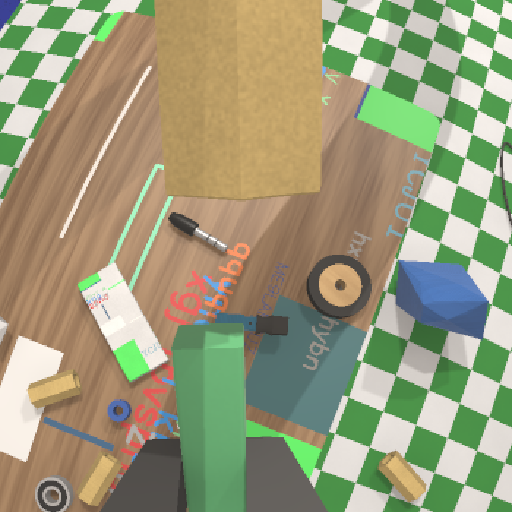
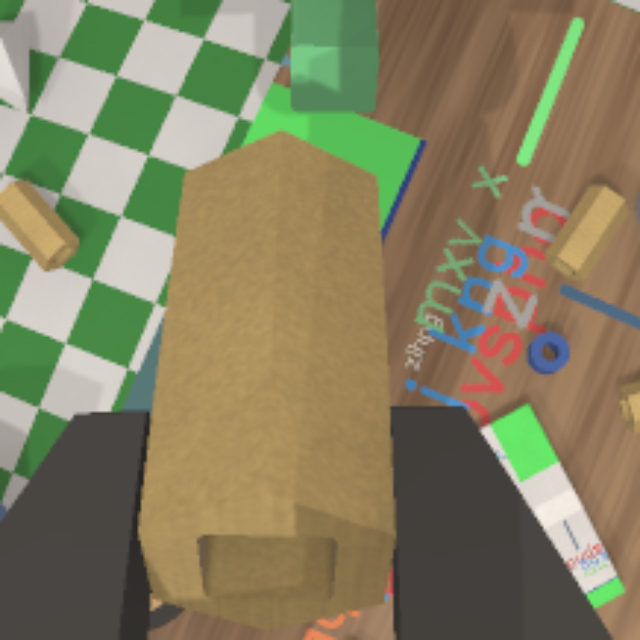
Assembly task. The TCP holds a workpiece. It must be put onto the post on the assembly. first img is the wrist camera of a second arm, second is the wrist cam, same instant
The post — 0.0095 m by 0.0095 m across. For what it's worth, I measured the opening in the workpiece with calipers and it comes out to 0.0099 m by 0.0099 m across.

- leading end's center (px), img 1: (244, 186)
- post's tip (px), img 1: (209, 335)
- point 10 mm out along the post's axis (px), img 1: (205, 264)
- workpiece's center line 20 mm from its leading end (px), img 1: (240, 31)
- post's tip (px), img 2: (334, 80)
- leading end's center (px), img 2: (280, 212)
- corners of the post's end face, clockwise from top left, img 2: (290, 45), (379, 47), (375, 113), (291, 111)
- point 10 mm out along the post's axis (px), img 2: (334, 139)
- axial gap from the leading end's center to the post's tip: 20.3 mm
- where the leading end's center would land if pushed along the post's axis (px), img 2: (286, 82)
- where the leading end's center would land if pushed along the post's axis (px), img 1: (247, 333)
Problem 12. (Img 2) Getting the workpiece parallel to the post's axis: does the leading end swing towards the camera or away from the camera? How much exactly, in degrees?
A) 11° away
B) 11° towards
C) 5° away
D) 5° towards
D
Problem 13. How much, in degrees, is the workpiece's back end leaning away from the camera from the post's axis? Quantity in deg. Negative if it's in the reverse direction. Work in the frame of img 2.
-5
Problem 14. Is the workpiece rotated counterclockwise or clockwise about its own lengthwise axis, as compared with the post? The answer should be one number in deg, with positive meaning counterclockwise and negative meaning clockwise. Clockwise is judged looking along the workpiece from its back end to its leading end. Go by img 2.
-1
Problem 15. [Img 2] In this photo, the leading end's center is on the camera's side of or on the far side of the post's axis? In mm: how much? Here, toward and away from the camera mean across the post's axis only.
far side, 0.5 mm
